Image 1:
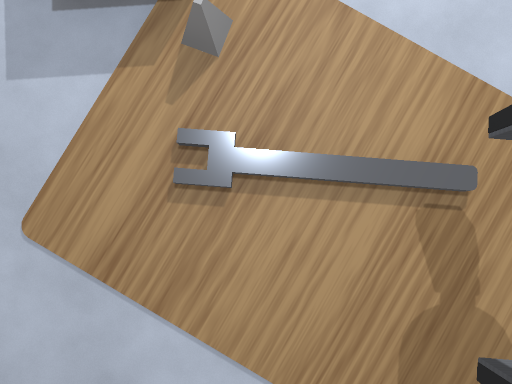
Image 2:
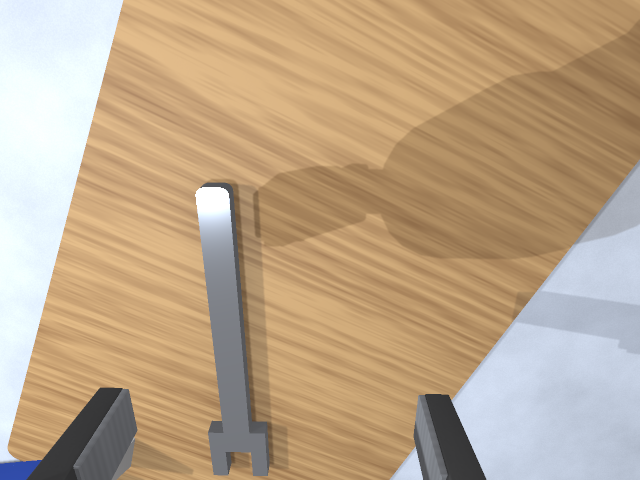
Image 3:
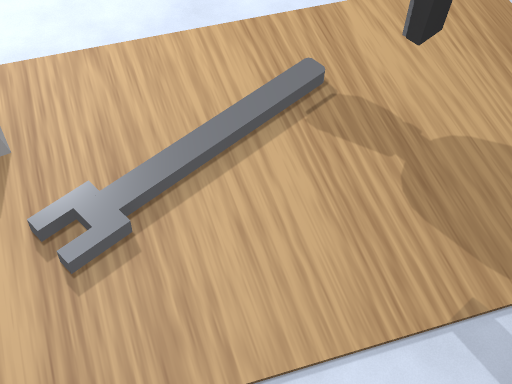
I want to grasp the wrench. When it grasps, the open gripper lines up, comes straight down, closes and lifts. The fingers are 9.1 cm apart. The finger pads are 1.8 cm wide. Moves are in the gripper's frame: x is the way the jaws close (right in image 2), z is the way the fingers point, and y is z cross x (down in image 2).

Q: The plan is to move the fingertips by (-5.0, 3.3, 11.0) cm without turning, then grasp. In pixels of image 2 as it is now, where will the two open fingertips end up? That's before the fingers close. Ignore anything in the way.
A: (139, 311) and (291, 314)

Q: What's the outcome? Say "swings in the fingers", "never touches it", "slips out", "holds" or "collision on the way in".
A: holds

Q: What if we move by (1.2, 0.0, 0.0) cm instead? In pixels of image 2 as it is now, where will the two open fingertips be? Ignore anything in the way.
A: (171, 410) and (453, 416)

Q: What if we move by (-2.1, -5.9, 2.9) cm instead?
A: (81, 207) and (351, 210)

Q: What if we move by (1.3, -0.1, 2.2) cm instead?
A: (192, 363) and (439, 367)
